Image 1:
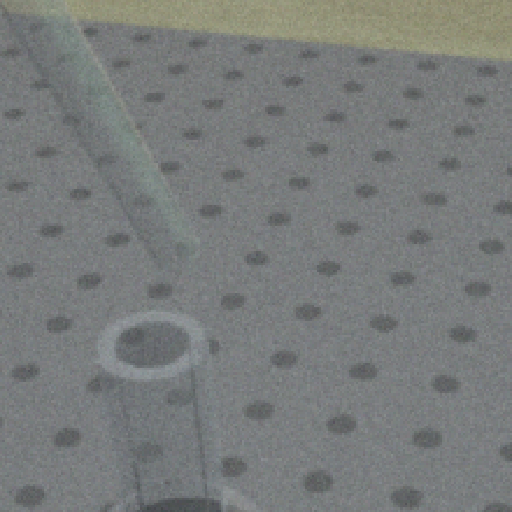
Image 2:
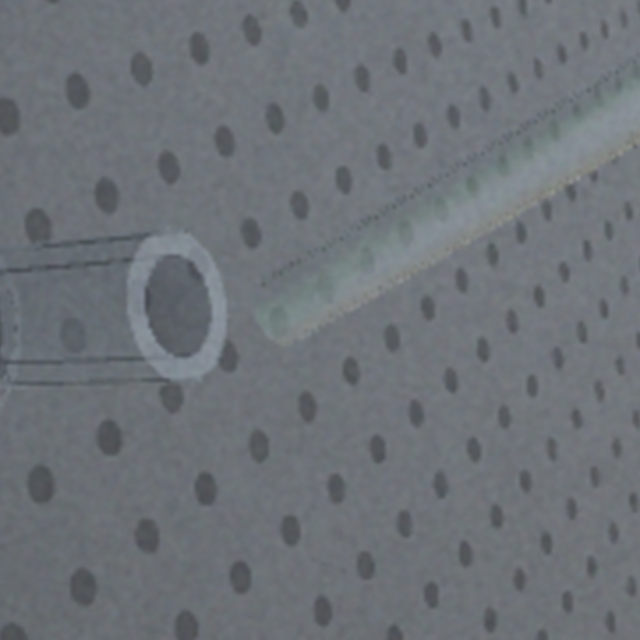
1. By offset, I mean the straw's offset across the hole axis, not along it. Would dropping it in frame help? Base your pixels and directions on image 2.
No
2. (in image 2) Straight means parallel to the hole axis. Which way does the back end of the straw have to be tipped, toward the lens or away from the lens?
Toward the lens
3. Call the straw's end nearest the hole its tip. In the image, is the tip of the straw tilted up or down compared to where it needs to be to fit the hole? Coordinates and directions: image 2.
down
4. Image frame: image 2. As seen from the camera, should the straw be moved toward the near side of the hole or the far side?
far
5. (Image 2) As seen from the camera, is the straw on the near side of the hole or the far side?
near
